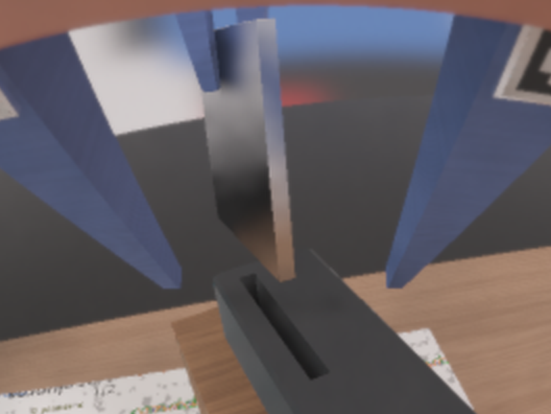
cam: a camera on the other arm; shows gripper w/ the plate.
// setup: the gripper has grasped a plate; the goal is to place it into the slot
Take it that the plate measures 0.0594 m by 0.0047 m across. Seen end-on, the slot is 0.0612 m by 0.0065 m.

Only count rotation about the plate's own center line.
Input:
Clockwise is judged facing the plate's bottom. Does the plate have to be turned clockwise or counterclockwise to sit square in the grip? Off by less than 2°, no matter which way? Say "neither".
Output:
Counterclockwise

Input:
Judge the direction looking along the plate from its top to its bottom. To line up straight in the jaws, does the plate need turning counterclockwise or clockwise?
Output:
Clockwise
